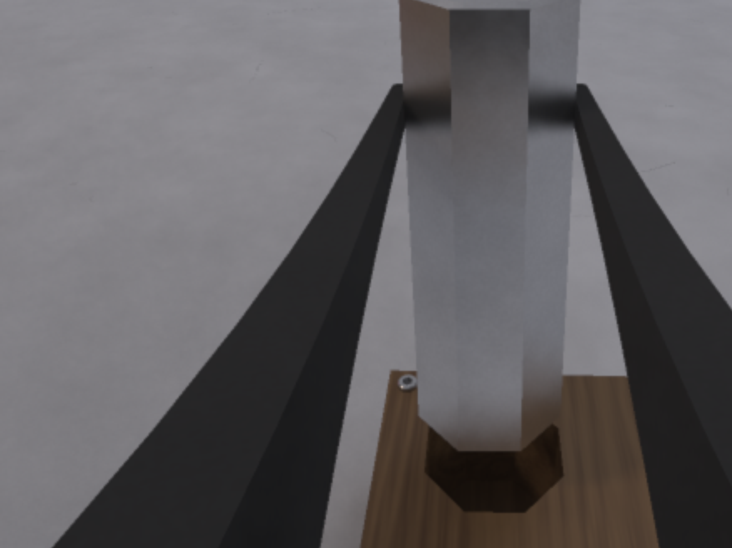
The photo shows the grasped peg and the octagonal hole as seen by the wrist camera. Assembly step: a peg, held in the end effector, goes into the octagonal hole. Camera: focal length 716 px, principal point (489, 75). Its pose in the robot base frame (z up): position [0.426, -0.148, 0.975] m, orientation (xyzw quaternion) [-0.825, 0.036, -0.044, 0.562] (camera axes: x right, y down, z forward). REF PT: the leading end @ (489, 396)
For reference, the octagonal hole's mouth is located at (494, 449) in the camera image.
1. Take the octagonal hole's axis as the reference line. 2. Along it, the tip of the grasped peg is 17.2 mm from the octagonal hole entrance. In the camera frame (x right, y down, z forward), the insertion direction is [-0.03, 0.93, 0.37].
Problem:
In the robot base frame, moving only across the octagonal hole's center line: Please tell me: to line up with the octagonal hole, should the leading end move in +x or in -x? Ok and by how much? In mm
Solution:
1.6 mm +x
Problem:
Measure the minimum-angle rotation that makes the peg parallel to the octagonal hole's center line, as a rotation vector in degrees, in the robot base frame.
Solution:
[0, 2, 0]
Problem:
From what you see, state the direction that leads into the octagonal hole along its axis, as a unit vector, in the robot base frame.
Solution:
[0.00, 0.00, -1.00]
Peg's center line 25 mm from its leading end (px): (489, 314)
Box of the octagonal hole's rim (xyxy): [425, 396, 562, 513]
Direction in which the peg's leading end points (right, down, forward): [0.00, 0.93, 0.37]
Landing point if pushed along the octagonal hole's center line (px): (487, 448)
